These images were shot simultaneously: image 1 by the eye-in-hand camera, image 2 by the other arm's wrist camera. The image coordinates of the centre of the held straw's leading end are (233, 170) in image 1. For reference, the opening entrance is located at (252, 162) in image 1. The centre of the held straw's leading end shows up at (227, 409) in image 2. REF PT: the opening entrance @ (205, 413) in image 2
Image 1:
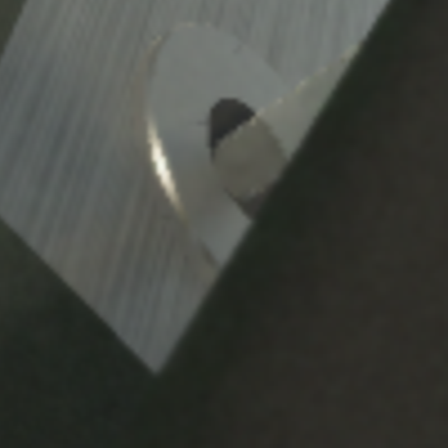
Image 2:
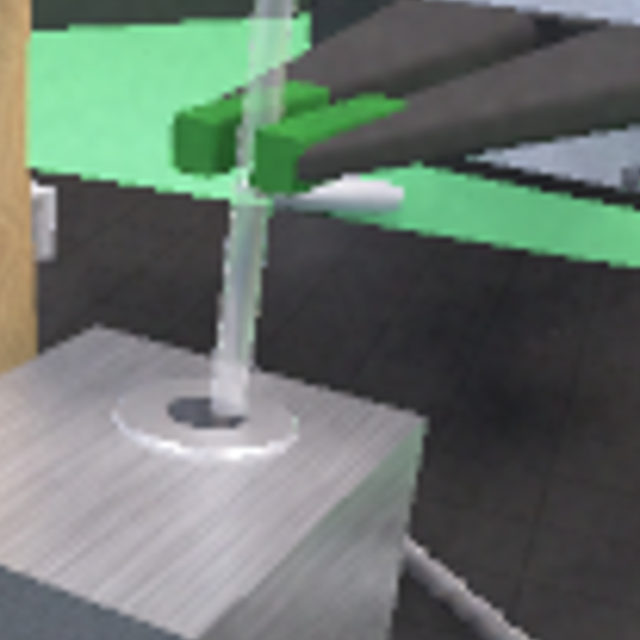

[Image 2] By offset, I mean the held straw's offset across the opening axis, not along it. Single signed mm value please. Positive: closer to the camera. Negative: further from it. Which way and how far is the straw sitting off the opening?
-1.8
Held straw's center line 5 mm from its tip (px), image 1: (283, 135)
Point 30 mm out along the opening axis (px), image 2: (228, 203)
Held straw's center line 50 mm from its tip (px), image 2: (269, 45)
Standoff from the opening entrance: 0.2 mm
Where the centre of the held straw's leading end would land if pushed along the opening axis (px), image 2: (226, 410)
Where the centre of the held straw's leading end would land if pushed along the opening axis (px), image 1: (232, 171)
